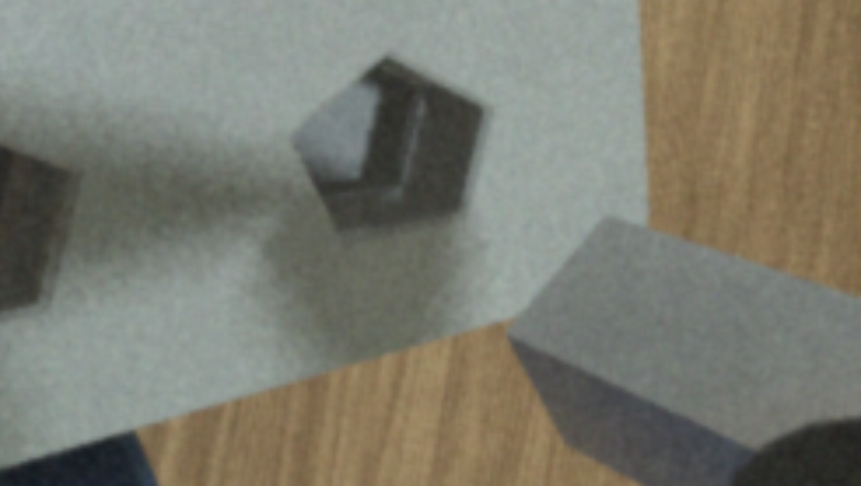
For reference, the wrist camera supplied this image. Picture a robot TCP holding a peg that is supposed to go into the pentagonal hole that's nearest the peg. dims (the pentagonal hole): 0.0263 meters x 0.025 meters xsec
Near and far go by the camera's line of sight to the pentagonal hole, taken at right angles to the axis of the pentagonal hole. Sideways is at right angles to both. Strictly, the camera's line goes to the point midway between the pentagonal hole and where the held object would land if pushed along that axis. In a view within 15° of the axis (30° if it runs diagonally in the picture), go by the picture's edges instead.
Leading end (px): (619, 327)
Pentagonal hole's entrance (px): (398, 151)
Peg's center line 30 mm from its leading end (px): (798, 402)
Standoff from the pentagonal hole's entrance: 62 mm
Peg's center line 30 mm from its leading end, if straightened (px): (794, 410)
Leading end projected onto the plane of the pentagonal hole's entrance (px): (372, 210)
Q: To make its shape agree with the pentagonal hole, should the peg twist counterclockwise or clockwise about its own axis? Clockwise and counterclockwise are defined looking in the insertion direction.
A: Clockwise
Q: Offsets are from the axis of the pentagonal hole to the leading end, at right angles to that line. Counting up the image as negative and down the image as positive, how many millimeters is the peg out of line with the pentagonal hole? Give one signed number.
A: +9 mm
